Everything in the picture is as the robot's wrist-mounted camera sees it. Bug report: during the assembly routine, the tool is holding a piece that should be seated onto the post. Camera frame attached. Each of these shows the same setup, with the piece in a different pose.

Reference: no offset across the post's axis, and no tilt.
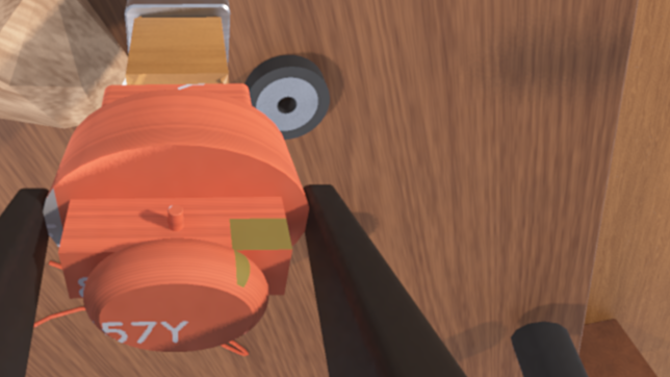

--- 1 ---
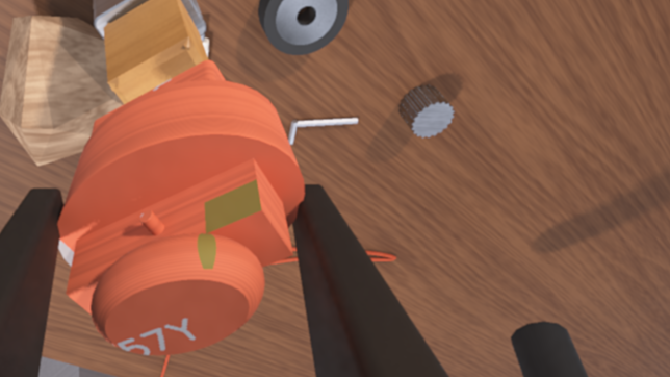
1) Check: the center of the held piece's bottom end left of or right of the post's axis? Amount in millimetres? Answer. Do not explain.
right, 0.8 mm

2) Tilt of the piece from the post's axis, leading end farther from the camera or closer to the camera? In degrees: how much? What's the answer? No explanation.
farther, 3°

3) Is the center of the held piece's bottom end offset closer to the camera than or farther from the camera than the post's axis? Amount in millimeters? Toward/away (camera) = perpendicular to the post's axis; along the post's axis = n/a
closer, 2.7 mm
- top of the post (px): (164, 88)
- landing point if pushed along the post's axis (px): (165, 79)

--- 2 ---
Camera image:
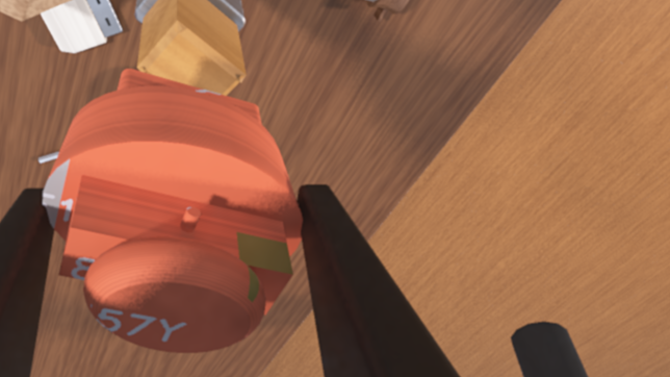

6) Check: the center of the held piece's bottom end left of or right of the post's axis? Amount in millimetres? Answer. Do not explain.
left, 3.9 mm

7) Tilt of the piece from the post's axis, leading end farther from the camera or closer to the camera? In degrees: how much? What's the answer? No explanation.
0°

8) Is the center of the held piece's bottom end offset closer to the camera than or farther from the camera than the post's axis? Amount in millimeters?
closer, 0.3 mm
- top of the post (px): (192, 75)
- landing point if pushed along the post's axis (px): (178, 74)

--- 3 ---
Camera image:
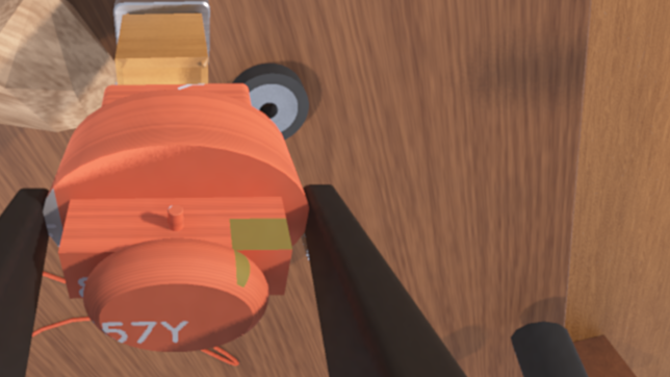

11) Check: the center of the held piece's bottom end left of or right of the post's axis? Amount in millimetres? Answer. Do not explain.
right, 3.5 mm

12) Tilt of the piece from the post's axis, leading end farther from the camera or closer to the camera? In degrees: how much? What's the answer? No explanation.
closer, 3°

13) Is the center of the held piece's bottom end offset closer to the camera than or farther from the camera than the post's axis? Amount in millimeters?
closer, 2.3 mm
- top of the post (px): (163, 91)
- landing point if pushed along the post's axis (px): (175, 83)

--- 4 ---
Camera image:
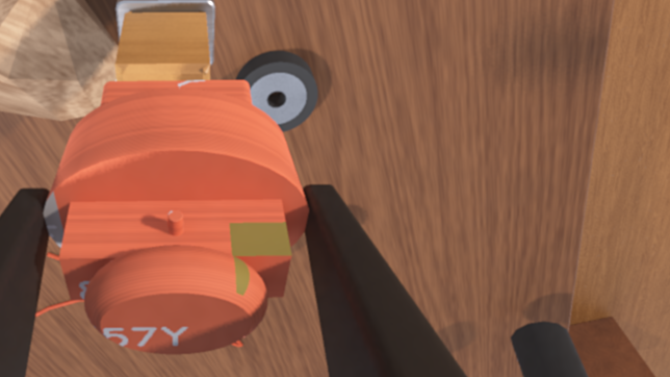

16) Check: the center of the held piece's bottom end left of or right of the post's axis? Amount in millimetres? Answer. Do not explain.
right, 3.7 mm

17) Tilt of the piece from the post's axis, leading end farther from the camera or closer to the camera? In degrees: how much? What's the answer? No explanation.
closer, 3°

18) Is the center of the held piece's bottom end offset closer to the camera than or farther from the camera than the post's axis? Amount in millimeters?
closer, 4.8 mm
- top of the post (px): (163, 97)
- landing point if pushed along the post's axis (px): (178, 81)

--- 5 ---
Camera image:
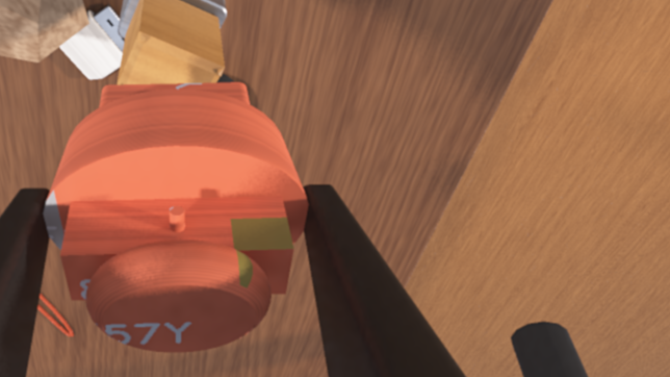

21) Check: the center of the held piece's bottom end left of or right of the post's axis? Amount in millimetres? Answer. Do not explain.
right, 1.7 mm

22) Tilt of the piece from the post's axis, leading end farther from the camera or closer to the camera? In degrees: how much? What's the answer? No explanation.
closer, 1°

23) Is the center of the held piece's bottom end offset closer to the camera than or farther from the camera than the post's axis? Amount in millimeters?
closer, 1.4 mm
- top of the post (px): (170, 80)
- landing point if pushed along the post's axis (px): (176, 76)

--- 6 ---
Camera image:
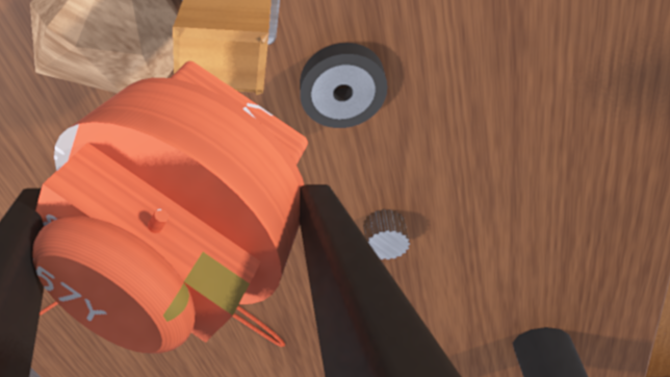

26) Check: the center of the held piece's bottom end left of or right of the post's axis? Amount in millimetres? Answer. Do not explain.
right, 5.0 mm

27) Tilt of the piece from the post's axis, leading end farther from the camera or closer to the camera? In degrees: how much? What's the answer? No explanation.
closer, 2°

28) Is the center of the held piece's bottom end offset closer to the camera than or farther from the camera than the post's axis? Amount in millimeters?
farther, 3.5 mm
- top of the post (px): (218, 64)
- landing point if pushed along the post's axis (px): (234, 79)
